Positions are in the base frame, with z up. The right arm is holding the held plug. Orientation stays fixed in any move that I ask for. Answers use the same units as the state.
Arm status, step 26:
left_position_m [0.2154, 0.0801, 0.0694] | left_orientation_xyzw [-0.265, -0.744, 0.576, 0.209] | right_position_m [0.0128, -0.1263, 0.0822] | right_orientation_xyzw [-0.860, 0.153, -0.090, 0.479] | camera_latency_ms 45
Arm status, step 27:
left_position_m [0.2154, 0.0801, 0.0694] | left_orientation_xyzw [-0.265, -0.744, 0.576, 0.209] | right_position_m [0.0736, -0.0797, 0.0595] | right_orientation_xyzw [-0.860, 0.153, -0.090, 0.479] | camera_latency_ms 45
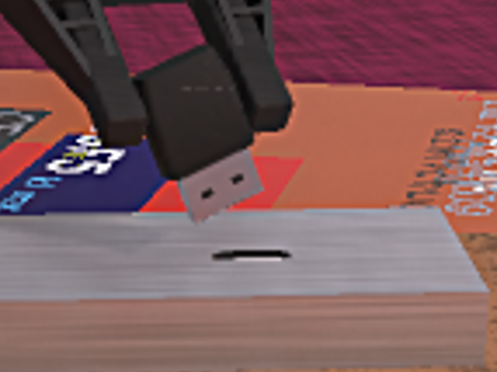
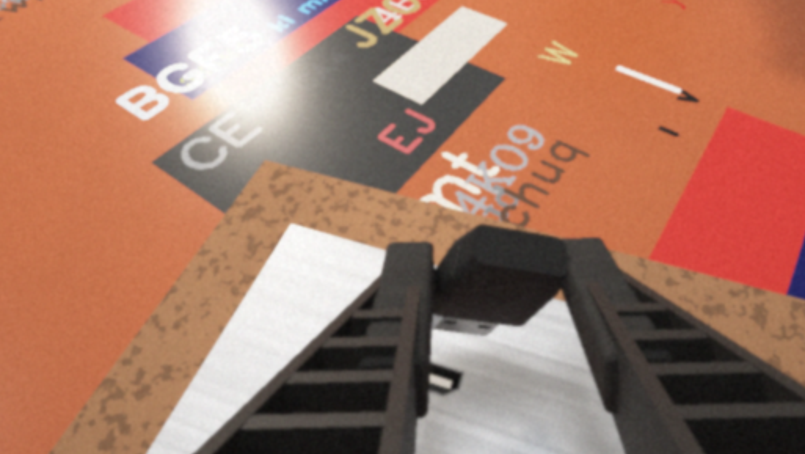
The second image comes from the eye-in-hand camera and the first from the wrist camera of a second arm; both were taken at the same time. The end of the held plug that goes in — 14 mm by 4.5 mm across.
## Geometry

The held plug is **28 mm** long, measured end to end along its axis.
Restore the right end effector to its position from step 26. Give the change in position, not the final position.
[-0.0608, -0.0466, 0.0227]
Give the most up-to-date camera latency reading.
45 ms
